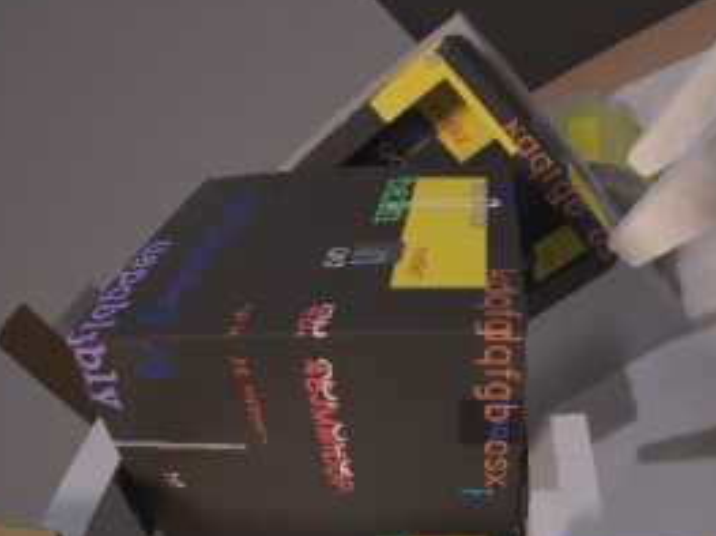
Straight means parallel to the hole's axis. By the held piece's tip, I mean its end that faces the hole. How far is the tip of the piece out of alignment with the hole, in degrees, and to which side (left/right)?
2 degrees, left

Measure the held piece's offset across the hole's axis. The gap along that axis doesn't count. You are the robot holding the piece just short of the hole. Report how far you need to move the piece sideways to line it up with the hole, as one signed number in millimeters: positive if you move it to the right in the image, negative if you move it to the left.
+9.9 mm

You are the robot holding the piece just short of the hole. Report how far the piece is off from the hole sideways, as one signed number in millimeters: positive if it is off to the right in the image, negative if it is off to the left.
-9.9 mm

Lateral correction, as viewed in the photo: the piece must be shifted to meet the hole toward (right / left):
Right
